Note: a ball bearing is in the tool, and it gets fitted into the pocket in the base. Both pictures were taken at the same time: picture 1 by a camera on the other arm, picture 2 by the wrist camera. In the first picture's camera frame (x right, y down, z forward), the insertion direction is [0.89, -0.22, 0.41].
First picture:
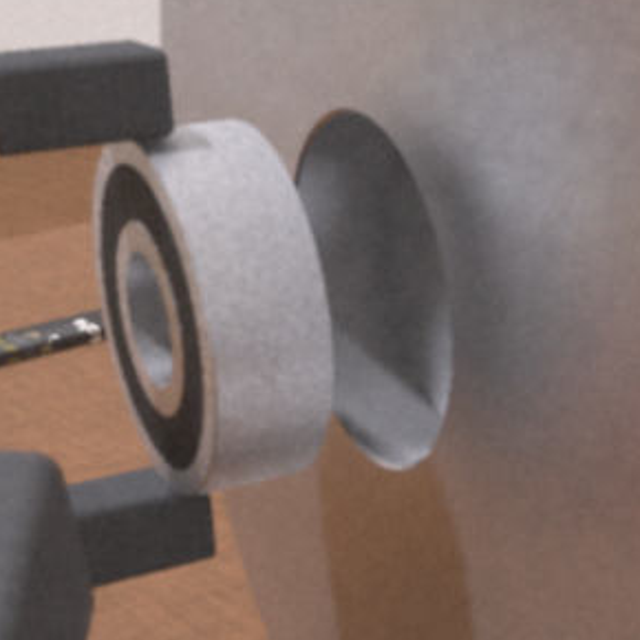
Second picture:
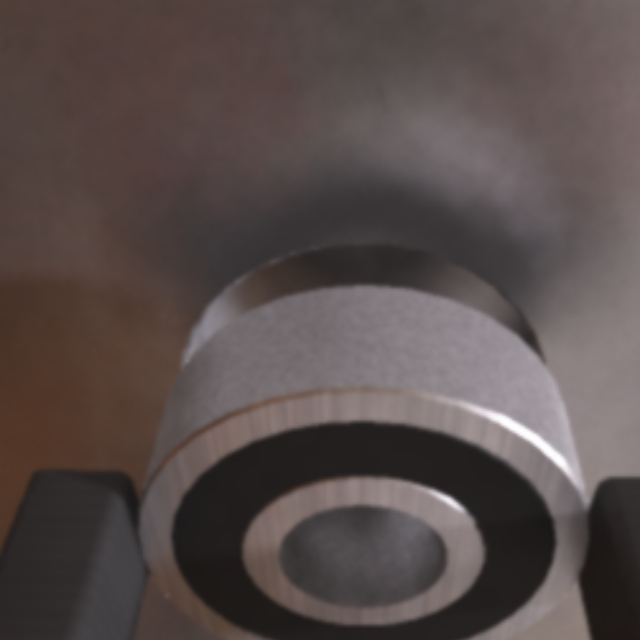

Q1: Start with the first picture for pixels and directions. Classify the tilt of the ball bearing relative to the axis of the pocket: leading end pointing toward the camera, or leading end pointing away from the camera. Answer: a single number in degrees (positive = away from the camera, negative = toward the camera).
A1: 0
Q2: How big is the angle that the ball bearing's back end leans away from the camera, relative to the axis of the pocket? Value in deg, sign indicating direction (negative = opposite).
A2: 0
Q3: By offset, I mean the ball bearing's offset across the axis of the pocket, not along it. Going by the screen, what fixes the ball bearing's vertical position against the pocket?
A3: Bring it lower
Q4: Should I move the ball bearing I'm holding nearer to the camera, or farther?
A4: I should move it nearer.
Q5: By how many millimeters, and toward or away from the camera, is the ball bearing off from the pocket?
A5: 3 mm away from the camera.
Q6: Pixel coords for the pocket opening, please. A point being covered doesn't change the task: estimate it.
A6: [363, 293]
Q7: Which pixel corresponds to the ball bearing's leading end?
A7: [257, 300]
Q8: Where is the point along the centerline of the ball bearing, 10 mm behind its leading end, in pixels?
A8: [177, 315]
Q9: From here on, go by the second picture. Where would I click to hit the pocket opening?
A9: [362, 407]
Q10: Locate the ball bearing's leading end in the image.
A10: [364, 457]
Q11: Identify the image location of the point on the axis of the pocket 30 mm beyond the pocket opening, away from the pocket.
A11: [359, 624]
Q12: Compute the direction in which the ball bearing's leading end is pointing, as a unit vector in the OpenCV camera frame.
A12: [0.02, -0.74, 0.67]
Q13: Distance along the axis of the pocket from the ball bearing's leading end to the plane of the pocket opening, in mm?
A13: 12 mm
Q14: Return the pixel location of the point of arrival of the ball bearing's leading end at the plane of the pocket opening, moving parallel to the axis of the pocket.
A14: [365, 383]
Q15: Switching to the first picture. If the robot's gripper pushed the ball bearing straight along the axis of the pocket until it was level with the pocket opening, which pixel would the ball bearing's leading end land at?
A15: [349, 284]
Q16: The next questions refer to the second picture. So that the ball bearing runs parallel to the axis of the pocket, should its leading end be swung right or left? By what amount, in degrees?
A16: 0°
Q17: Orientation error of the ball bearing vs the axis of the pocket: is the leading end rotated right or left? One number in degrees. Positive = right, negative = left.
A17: 0
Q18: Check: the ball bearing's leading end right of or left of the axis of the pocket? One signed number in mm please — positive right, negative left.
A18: 0
